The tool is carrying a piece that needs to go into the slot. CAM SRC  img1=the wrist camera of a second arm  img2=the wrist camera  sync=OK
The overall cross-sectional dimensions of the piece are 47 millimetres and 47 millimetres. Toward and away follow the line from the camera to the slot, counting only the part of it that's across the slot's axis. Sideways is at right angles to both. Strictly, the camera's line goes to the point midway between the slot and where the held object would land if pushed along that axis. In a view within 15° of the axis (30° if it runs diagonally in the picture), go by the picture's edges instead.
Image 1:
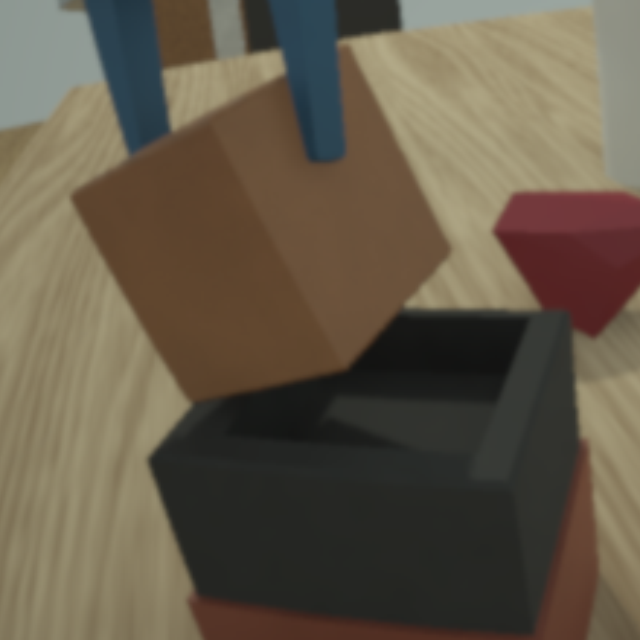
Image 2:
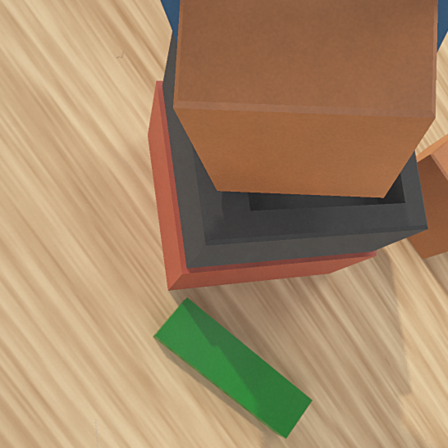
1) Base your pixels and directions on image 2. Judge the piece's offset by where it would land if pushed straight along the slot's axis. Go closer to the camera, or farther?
Farther.
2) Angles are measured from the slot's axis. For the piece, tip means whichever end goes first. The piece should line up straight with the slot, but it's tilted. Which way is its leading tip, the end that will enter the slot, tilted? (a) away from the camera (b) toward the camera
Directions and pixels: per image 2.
a
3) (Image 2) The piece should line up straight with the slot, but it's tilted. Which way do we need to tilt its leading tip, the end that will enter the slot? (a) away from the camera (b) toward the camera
b
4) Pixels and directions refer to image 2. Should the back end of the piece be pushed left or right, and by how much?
Right, 14.8°
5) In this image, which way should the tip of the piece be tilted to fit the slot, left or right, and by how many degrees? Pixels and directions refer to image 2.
Left, 14.8 degrees
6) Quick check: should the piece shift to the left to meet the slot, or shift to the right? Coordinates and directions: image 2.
It should shift to the right.
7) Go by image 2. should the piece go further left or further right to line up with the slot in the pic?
further right
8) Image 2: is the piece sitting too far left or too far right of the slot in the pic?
too far left
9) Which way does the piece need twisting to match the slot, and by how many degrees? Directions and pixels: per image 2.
Counterclockwise, 11.0°
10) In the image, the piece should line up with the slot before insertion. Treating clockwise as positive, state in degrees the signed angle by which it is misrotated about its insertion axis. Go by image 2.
+11.0°
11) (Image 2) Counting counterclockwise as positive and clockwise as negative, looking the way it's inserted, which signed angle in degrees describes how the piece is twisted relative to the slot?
-11.0°
